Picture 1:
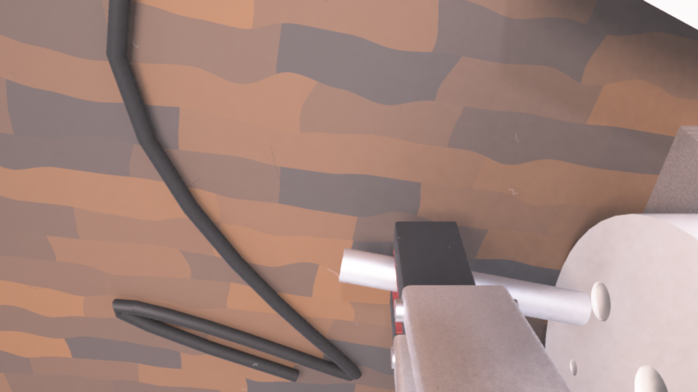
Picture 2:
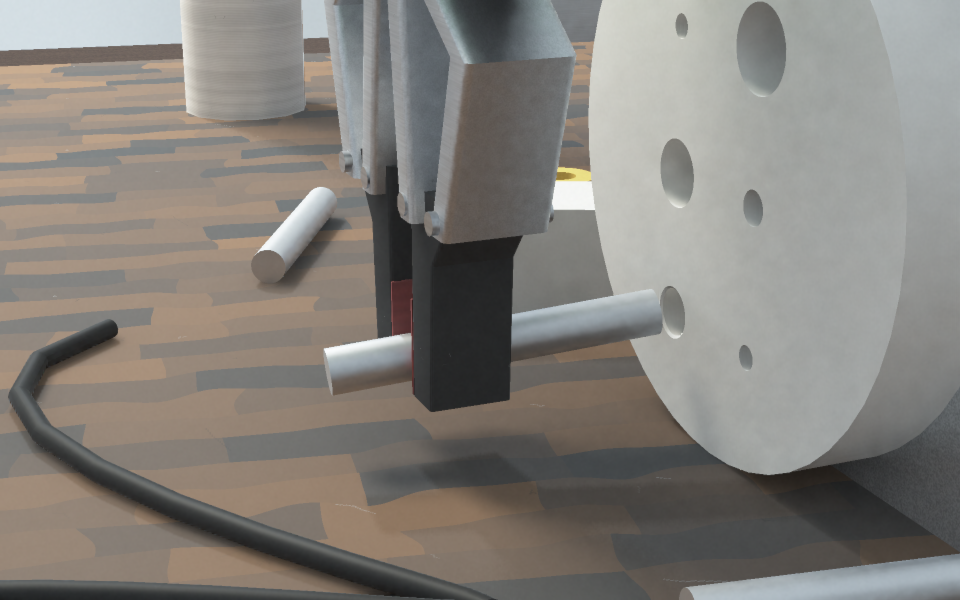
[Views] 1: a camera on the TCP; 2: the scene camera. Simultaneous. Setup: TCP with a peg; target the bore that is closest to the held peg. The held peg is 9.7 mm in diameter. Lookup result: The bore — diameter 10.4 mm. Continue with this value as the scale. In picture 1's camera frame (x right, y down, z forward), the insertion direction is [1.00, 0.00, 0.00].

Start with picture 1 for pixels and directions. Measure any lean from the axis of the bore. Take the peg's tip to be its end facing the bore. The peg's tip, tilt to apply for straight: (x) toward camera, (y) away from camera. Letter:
x
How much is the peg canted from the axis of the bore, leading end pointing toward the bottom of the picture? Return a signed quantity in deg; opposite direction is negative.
10
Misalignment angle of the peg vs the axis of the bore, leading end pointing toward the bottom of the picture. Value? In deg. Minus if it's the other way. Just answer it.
10
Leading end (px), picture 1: (582,309)
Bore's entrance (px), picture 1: (600,301)
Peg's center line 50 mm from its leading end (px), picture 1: (410,277)
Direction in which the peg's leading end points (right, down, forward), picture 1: [0.98, 0.18, 0.00]
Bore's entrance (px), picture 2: (672,312)
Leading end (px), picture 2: (654,311)
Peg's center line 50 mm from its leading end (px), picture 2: (424,354)
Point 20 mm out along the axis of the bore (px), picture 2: (587,324)
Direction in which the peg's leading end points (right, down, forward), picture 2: [0.97, -0.17, 0.18]
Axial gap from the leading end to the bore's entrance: 5.2 mm
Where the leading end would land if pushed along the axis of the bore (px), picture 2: (676,308)
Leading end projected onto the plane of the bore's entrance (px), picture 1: (600,309)
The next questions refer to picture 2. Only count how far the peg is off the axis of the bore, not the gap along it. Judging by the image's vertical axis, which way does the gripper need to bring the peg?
Down
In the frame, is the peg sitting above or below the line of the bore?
Above
